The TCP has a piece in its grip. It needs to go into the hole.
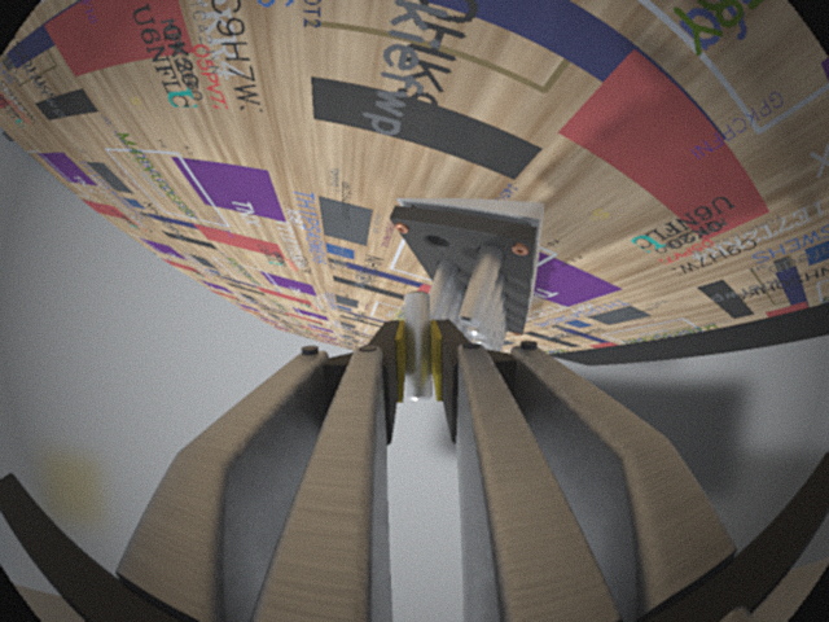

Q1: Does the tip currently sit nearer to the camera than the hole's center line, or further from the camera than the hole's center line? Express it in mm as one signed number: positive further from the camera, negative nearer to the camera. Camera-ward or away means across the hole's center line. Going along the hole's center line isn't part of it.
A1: -6.3
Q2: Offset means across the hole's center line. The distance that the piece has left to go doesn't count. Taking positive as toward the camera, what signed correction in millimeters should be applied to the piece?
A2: -6.3 mm
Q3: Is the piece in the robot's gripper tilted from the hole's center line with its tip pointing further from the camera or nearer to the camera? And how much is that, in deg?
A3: further, 2°
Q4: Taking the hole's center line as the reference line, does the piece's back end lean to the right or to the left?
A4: right
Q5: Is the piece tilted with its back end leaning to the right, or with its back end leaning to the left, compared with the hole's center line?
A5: right
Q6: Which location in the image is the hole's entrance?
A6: (437, 243)
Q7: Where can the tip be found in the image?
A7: (416, 293)
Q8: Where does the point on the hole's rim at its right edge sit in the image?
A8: (449, 247)
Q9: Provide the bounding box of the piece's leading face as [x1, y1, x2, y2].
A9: [407, 290, 426, 295]
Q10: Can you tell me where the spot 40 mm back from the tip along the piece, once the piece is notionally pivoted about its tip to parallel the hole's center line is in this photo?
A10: (385, 379)
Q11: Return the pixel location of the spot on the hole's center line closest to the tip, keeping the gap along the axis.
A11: (417, 297)
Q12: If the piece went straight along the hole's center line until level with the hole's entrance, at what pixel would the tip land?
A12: (437, 237)
